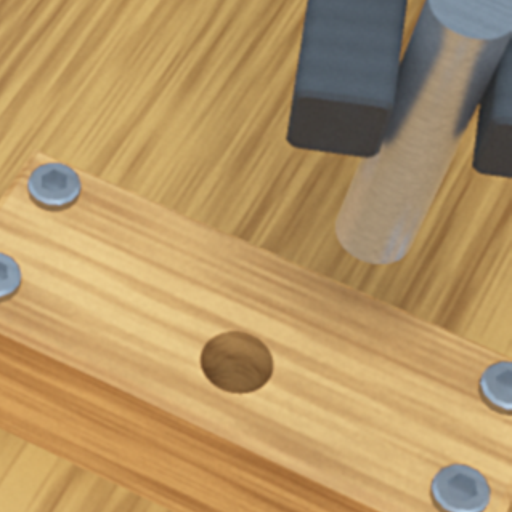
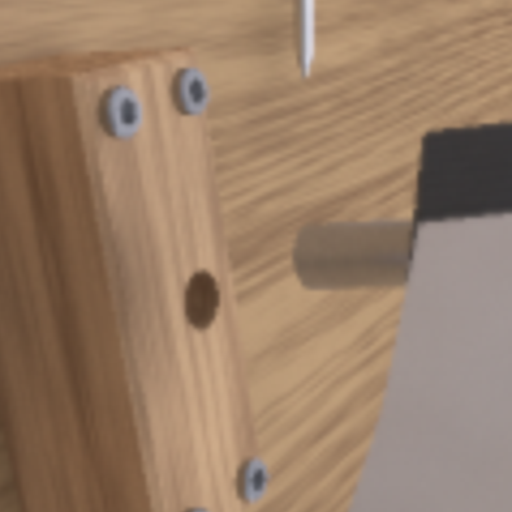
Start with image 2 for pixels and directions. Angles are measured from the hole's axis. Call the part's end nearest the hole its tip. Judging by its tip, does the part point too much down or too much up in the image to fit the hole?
down

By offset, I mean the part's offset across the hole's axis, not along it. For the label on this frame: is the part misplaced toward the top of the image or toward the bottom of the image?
Top

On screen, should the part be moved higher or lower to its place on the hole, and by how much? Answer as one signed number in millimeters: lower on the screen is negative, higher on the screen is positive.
-6 mm

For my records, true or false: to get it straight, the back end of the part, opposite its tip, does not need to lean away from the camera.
False

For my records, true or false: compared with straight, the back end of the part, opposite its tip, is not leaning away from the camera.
True

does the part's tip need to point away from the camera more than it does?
no

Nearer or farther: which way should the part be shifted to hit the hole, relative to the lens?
Farther

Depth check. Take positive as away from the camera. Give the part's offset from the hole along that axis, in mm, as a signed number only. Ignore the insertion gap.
-11
